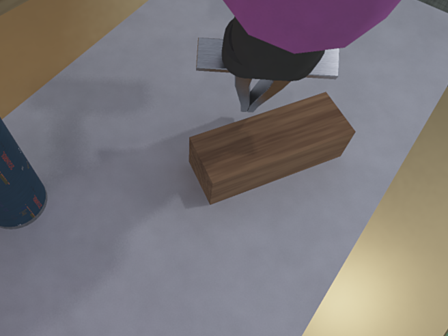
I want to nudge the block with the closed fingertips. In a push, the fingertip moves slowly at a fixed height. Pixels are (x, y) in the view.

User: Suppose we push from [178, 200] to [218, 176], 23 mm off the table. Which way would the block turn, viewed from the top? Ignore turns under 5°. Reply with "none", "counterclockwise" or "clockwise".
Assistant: none

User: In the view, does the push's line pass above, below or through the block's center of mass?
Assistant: Through it

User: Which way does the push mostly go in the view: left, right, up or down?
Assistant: right
